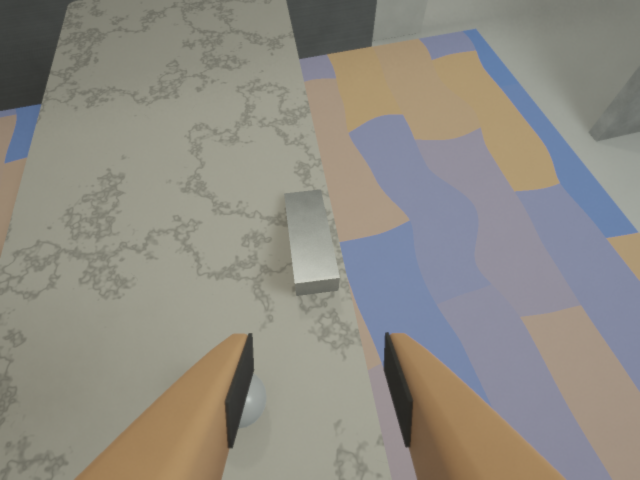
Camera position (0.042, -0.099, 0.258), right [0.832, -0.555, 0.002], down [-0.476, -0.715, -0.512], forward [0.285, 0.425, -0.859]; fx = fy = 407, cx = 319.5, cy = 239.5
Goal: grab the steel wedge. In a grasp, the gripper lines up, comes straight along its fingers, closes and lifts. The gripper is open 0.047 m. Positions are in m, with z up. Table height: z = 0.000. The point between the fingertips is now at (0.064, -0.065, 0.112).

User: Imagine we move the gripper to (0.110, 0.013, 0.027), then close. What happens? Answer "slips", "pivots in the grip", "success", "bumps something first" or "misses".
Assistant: misses
